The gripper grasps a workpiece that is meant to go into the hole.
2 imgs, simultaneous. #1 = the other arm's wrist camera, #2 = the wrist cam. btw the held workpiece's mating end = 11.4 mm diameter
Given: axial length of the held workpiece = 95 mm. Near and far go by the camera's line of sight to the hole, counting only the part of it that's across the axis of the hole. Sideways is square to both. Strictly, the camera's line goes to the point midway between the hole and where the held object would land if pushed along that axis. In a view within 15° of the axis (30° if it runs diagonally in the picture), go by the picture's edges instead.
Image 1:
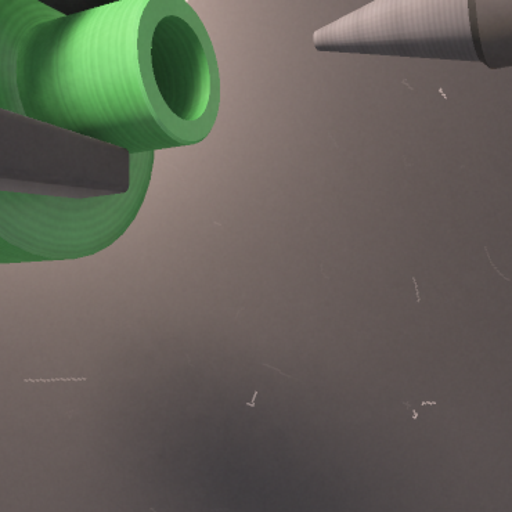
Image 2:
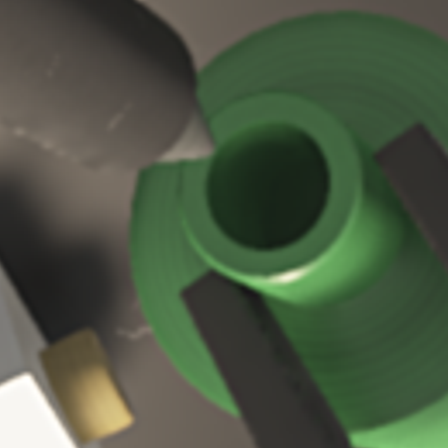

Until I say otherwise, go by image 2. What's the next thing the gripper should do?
It's lined up and straight, so slide it straight in.
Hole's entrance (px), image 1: [182, 69]
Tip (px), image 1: [317, 40]
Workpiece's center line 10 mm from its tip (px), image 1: [395, 24]
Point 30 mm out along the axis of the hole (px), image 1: [395, 24]
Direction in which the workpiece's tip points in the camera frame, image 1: [-0.89, 0.00, 0.46]
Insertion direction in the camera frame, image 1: [-0.89, 0.00, 0.46]
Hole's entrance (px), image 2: [267, 185]
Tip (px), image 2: [203, 144]
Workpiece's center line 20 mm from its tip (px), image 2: [121, 92]
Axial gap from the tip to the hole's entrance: 20 mm
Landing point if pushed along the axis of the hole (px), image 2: [267, 185]
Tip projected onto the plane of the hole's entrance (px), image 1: [182, 69]
